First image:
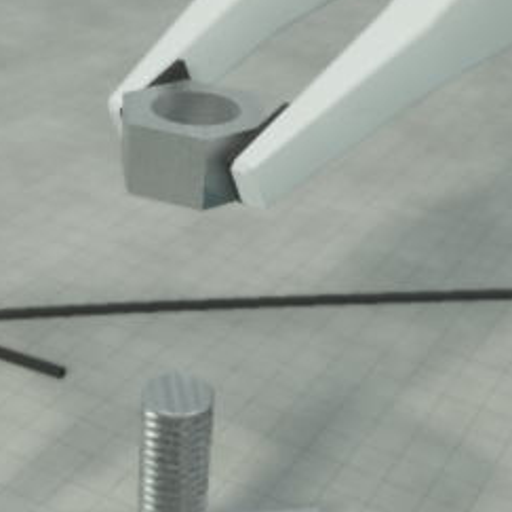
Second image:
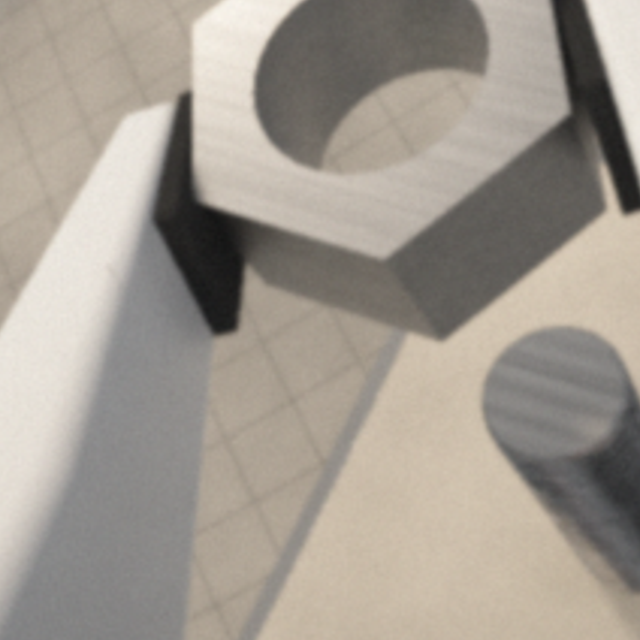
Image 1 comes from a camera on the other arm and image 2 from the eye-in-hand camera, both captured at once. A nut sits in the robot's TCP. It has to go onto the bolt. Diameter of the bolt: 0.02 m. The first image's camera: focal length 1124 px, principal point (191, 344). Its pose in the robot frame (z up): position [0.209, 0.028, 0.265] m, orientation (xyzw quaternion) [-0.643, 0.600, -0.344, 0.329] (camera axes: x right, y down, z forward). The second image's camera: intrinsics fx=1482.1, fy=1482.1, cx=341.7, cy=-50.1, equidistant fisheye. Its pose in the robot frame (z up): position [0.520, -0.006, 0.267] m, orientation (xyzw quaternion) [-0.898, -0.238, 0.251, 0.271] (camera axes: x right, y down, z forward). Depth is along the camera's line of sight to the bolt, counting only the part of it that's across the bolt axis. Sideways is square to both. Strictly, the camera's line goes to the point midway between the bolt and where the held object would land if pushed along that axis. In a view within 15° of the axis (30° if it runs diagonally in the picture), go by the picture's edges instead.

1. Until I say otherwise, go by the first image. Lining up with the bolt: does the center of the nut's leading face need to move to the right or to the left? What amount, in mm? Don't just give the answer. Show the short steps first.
Lower end at (191, 176), bolt at (178, 392)
Gap along the axis ≈ 61.6 mm
Pushed straight on, it lands at (180, 389)
Its miss has a component of 2.5 px to the right
Scale that way ≈ 3.77 px/mm
Offset = 2.5 / 3.77 = 0.7 mm
Answer: 0.7 mm left
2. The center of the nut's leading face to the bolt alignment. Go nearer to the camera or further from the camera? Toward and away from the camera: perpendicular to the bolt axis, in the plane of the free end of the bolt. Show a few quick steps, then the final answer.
The first image: lower end at (191, 176), bolt at (178, 392)
The second image: lower end at (425, 164), bolt at (553, 392)
Let g be the gap along the axis, d the offset away from the first image's camera, and s the offset to the right in the first image
s ≈ 0.7 mm
In the first image it looks 50.8 mm out along the axis: 0.81 g + 0.58 d = 50.8
In the second image it looks 24.2 mm out along the axis: 0.41 g - 0.77 d - 0.48 s = 24.2
Solving: g = 61.9 mm, d = 1.1 mm
Answer: Nearer
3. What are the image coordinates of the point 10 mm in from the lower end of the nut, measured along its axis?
(194, 136)
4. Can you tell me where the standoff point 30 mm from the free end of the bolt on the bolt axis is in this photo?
(183, 294)
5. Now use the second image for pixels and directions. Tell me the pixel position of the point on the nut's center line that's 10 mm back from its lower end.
(393, 108)
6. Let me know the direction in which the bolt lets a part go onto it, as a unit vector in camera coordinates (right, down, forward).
[0.32, 0.61, 0.73]
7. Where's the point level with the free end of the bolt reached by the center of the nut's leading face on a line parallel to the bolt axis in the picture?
(558, 400)
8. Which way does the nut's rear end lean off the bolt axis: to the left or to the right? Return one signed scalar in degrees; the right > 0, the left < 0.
0
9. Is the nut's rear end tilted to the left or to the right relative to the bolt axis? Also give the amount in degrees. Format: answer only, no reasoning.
0°
